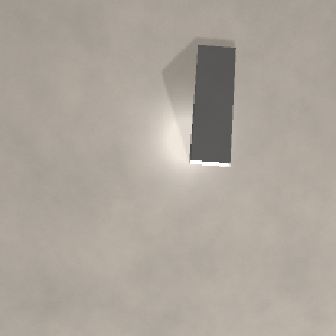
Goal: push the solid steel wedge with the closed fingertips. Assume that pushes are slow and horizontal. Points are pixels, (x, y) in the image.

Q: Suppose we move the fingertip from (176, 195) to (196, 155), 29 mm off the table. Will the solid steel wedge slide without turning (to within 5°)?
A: Yes.
